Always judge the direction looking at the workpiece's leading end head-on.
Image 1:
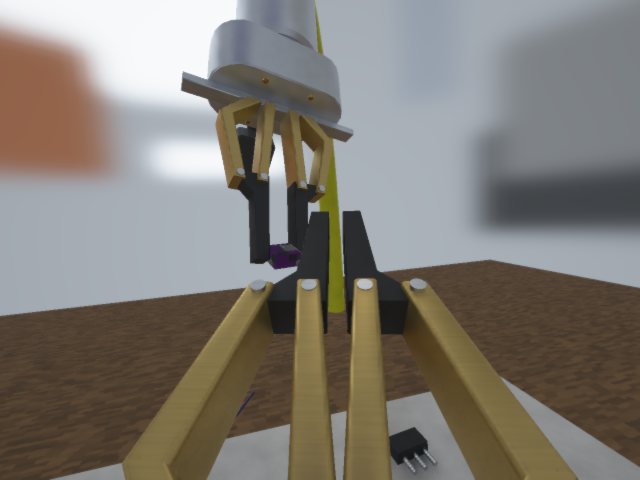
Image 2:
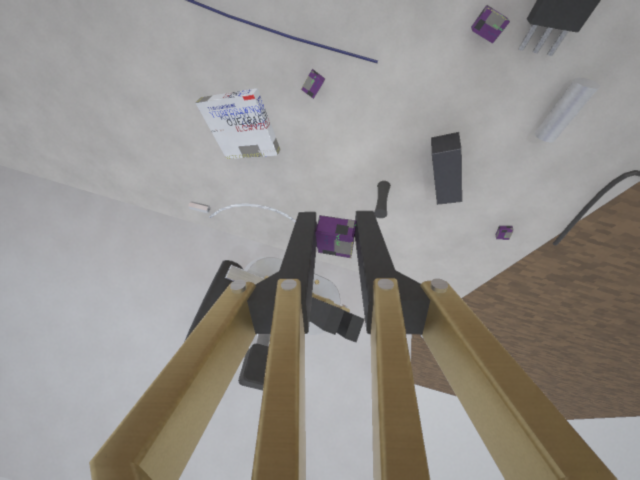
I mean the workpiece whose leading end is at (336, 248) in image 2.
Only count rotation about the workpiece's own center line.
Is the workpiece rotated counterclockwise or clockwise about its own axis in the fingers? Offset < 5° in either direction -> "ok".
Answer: Counterclockwise
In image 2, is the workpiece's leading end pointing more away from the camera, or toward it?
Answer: Away
